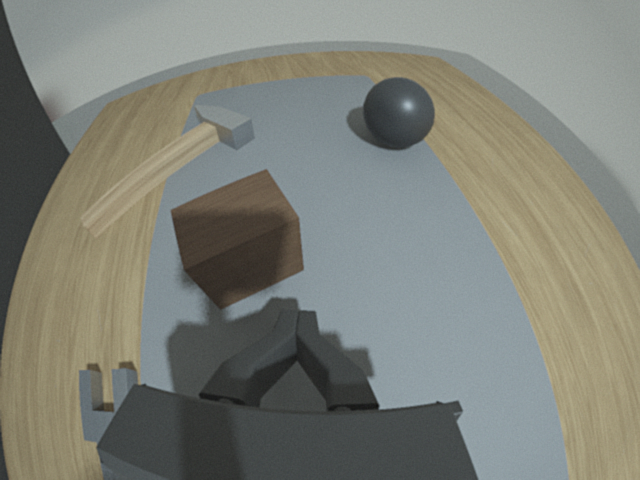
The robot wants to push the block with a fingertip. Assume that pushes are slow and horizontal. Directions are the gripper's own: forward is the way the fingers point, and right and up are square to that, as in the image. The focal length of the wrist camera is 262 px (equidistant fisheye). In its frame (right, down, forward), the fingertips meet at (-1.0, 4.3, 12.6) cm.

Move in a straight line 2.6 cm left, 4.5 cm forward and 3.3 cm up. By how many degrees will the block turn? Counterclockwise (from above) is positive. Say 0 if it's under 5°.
30

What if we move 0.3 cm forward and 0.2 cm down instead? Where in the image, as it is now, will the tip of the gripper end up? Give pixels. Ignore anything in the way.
(299, 324)

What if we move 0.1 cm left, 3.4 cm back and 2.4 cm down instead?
(293, 408)

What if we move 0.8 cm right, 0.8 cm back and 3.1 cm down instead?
(314, 377)

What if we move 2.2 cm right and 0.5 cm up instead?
(344, 317)

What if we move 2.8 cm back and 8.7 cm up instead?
(286, 136)

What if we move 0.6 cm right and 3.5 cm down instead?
(311, 370)
